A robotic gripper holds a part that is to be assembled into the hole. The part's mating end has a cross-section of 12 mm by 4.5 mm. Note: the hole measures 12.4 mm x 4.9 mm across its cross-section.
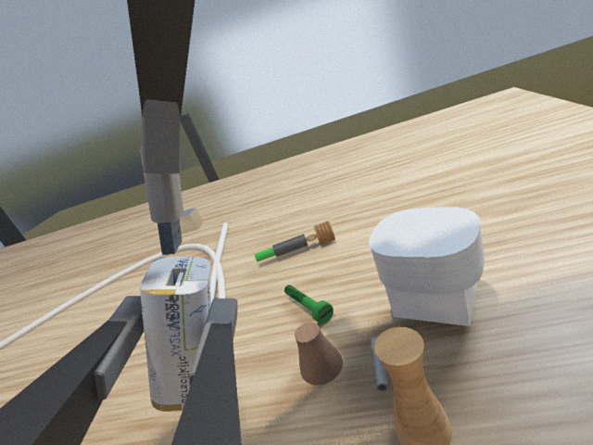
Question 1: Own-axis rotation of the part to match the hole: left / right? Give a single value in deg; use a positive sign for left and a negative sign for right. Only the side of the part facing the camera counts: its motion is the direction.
-4
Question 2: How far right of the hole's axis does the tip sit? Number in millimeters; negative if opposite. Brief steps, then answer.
Tip at [172, 248], hole at [176, 276]
Gap along the axis ≈ 9.9 mm
Pushed straight in, it lands at [173, 272]
Its miss has a component of 2.7 px left
Scale that way ≈ 2.89 px/mm
Offset = 2.7 / 2.89 = 0.9 mm
Answer: -0.9
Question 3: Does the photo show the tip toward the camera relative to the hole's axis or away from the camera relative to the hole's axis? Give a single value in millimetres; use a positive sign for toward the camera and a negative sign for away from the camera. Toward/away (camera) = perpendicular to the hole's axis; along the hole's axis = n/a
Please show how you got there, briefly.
Tip at [172, 248], hole at [176, 276]
Gap along the axis ≈ 9.9 mm
Pushed straight in, it lands at [173, 272]
Its miss has a component of 4.4 px away from the camera
Scale that way ≈ 1.29 px/mm
Offset = 4.4 / 1.29 = 3.4 mm
Answer: -3.4
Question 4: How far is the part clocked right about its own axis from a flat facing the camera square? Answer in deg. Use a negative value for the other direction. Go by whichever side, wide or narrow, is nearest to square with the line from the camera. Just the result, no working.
-16
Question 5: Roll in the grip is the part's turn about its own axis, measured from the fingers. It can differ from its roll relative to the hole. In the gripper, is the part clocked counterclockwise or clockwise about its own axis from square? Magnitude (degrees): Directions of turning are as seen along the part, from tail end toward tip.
Clockwise, 17°
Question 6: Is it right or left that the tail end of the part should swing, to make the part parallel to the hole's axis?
Right
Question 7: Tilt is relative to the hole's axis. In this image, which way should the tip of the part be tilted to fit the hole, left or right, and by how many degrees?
Left, 4 degrees
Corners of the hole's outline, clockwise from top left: [172, 268], [186, 268], [181, 285], [166, 285]
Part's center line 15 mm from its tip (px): [167, 208]
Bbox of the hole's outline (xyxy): [166, 268, 186, 285]
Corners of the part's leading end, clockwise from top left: [170, 242], [182, 241], [174, 254], [161, 255]
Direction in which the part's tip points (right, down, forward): [0.01, 0.94, 0.33]
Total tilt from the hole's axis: 5°
